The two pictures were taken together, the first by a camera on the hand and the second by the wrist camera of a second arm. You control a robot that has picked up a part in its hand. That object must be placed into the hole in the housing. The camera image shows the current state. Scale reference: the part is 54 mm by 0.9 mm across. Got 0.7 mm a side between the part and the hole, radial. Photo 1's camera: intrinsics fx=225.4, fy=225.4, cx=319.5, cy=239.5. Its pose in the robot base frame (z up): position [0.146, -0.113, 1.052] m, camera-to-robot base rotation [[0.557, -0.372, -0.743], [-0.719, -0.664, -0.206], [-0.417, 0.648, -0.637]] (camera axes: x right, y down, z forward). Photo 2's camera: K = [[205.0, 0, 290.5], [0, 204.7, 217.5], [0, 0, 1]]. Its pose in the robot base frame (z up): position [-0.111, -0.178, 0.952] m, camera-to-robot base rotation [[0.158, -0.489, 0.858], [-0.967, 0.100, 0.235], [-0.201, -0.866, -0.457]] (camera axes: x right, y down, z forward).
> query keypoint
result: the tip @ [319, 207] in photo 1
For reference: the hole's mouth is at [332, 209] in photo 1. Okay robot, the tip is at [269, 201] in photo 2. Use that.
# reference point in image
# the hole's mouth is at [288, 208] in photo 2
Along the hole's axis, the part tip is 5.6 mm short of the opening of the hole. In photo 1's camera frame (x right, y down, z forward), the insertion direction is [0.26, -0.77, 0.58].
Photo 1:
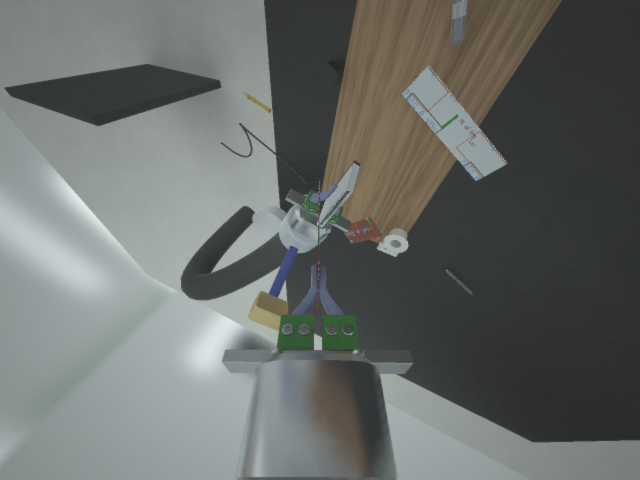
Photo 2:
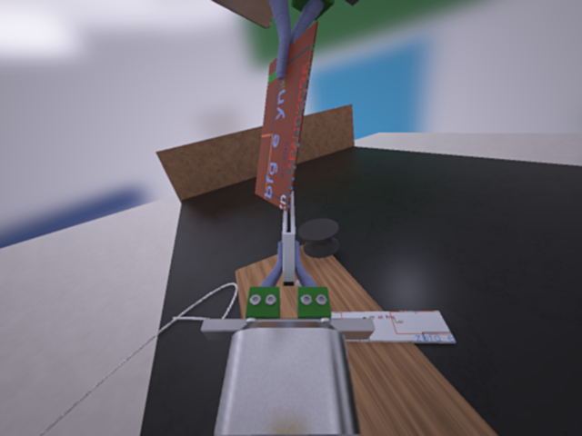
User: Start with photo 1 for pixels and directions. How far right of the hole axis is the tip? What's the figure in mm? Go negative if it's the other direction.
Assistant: -12.6
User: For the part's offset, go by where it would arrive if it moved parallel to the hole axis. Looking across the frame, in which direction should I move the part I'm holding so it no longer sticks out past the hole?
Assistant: To the right.
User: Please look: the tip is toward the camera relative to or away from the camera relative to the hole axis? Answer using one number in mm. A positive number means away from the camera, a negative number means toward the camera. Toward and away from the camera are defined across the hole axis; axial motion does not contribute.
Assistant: -2.5
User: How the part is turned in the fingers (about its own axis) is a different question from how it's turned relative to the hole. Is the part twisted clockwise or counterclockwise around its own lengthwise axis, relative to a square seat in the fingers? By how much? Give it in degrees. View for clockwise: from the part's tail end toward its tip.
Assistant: 0.0°
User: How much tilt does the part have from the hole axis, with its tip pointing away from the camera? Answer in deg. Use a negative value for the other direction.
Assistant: 13.3
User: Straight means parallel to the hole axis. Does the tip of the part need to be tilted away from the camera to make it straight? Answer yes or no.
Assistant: no
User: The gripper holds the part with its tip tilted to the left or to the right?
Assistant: The tip is tilted to the left.
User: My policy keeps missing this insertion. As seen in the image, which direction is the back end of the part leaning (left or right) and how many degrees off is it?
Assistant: Right, 11.9 degrees
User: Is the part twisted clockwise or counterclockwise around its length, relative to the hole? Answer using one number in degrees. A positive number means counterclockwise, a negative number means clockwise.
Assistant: 26.4
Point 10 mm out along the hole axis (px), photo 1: [330, 217]
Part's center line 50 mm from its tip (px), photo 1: [318, 246]
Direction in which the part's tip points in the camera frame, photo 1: [0.00, -0.68, 0.73]
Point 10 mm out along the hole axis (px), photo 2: [288, 194]
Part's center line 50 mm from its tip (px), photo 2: [279, 117]
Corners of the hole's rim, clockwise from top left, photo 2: [287, 192], [290, 192], [291, 232], [286, 232]
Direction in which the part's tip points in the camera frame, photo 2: [-0.15, 0.96, 0.24]
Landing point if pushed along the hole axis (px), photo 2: [269, 208]
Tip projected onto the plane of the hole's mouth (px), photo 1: [320, 203]
